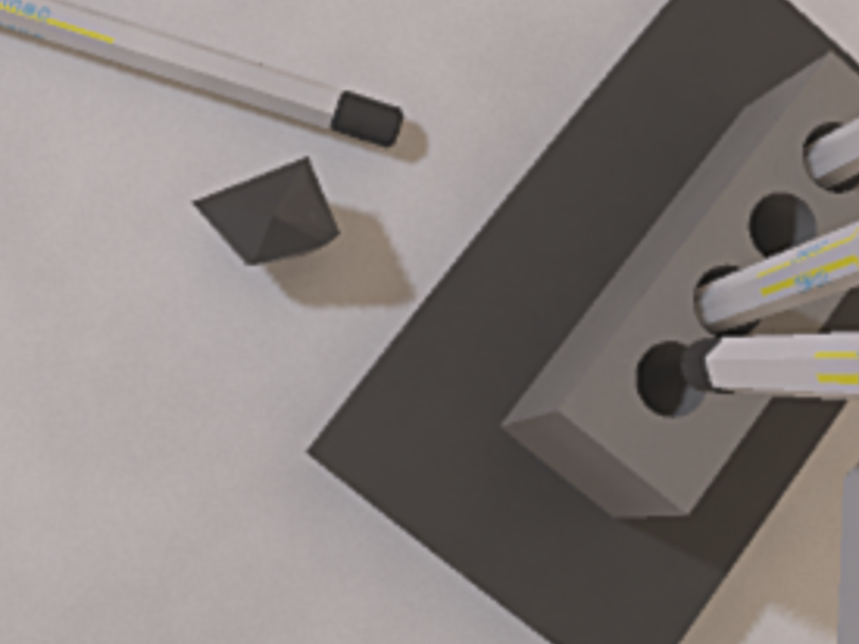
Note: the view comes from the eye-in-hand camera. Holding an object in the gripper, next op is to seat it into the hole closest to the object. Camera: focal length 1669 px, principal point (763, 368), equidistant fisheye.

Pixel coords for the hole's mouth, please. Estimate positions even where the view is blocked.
(671, 379)

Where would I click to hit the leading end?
(705, 365)

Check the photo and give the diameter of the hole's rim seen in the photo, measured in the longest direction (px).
78 px

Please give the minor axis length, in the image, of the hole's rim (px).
73 px

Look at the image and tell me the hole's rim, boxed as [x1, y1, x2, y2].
[634, 340, 708, 418]

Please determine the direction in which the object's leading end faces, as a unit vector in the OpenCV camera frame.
[-0.32, 0.00, 0.95]

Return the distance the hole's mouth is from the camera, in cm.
26.0 cm

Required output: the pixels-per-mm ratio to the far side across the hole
6.1

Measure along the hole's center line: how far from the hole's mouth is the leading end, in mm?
19 mm

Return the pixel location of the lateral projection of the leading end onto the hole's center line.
(712, 368)

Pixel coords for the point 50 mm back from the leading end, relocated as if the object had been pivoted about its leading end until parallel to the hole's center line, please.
(850, 323)

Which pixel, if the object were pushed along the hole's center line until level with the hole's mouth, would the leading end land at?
(665, 376)

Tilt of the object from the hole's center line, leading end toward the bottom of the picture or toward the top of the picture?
Up

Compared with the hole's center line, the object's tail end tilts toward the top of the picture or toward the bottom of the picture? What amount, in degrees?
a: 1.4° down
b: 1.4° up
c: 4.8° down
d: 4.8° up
c

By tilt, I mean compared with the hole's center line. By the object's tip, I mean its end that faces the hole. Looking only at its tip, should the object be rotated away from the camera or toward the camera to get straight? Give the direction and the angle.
Toward the camera, 4.6°

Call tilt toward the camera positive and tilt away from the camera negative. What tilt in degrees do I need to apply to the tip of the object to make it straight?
+4.6°
